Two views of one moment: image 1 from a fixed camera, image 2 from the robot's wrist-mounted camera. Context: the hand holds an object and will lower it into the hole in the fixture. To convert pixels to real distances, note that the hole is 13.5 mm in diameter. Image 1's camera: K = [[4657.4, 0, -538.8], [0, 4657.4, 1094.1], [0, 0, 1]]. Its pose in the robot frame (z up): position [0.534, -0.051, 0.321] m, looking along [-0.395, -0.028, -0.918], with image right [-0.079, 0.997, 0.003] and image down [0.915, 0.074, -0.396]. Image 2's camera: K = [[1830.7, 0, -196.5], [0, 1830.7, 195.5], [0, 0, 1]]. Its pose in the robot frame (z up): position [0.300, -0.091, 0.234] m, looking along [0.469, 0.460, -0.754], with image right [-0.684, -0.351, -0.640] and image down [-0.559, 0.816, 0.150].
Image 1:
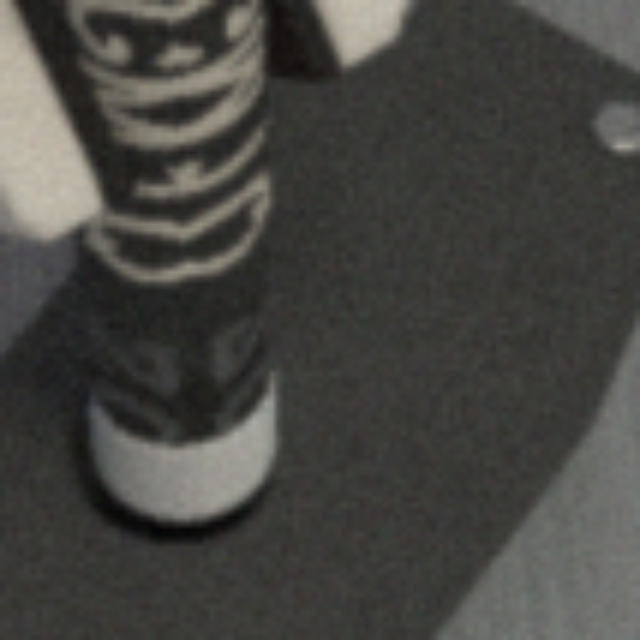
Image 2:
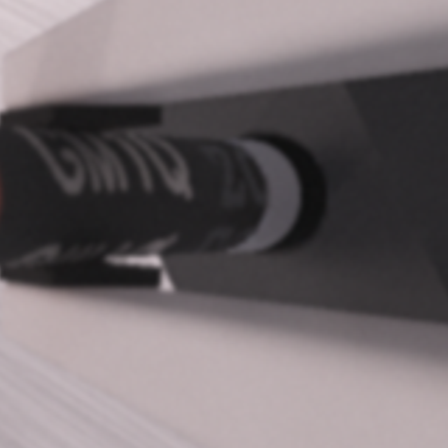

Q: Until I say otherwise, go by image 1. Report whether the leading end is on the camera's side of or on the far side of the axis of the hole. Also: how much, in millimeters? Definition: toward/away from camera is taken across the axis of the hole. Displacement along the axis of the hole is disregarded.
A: camera's side, 0.8 mm
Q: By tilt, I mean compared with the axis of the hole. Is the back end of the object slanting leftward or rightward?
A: It slants leftward.
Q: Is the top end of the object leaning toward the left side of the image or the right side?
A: Left side
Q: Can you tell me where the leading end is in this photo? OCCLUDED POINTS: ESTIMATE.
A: (184,448)
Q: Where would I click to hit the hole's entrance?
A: (171,453)
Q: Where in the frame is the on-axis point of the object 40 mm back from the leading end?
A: (165,110)
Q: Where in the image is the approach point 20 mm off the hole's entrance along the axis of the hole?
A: (214,294)
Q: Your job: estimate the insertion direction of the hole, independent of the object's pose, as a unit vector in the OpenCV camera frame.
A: [0.00, 0.40, 0.92]
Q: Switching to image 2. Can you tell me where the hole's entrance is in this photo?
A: (269,193)
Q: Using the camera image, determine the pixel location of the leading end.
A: (250,195)
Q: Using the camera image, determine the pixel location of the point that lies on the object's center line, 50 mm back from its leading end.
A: (42,195)
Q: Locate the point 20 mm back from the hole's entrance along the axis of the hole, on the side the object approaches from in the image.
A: (184,221)
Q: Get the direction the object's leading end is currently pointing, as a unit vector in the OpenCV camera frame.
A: [0.58, 0.00, 0.82]
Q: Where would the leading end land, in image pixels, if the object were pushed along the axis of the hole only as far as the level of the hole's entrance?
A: (259,192)
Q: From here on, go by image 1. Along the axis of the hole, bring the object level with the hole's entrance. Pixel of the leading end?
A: (179,466)
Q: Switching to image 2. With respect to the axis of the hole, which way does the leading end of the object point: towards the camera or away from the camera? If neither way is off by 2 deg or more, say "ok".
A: away
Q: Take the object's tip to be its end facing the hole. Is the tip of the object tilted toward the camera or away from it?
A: away
